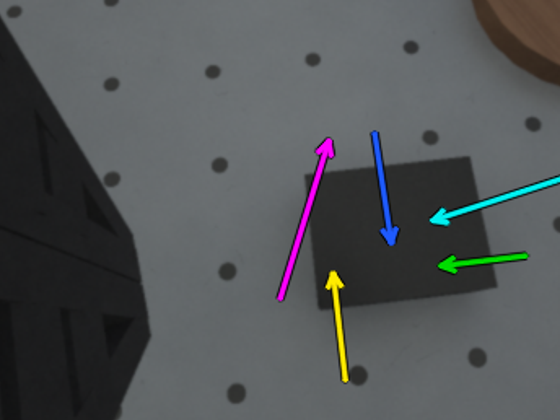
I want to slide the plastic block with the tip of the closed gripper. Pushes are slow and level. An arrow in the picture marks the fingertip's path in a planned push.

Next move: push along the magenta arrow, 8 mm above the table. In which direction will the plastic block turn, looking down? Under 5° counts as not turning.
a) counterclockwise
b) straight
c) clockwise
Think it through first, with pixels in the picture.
The push goes from [280, 298] to [328, 141].
In the picture, it goes mostly up.
The center of mass is at [393, 235].
The push's line passes left of the center of mass.
Pushing up, left of the center of mass, turns it clockwise.
Answer: c
